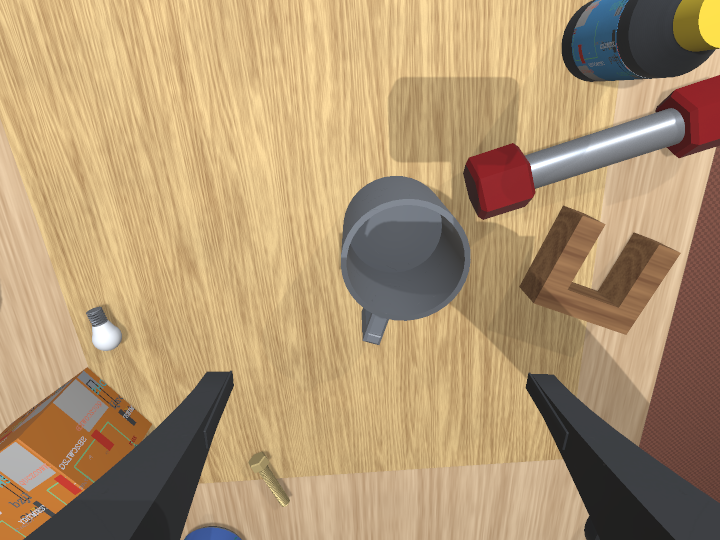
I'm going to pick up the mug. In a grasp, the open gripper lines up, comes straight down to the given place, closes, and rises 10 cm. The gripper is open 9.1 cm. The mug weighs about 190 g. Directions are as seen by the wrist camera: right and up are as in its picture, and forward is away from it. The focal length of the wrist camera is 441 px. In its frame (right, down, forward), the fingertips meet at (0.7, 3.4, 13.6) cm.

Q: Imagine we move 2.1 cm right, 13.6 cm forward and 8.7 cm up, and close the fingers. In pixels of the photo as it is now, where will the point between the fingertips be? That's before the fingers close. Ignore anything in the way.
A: (404, 184)

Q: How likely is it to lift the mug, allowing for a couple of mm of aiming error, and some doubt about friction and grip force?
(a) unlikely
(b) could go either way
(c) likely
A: a
